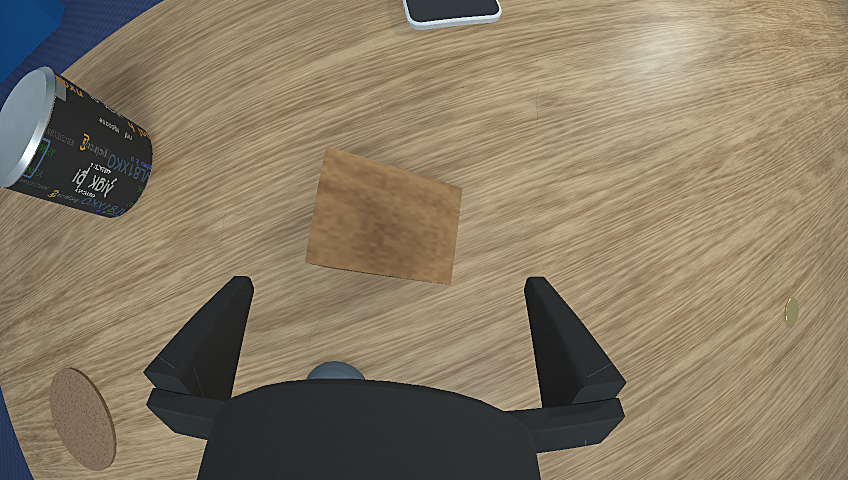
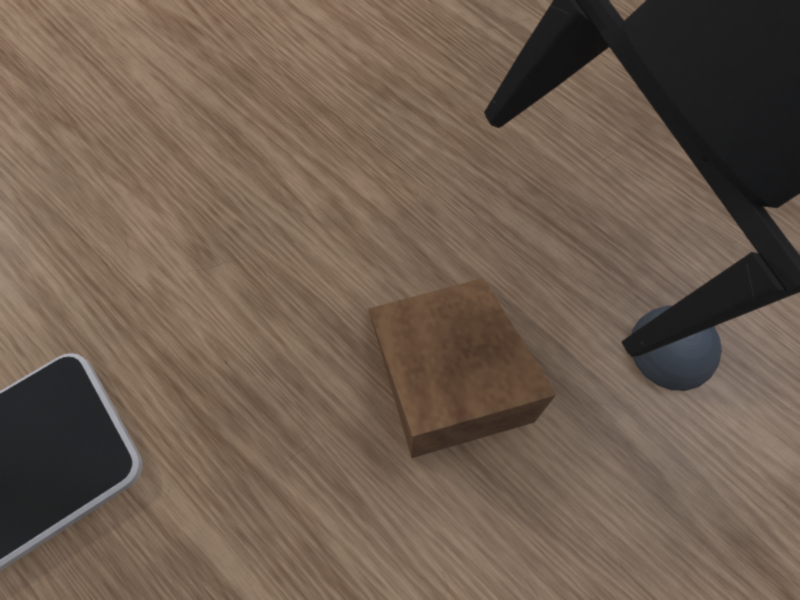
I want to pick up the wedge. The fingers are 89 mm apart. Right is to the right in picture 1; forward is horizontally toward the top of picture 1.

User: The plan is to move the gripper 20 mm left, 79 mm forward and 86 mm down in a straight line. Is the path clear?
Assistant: No.
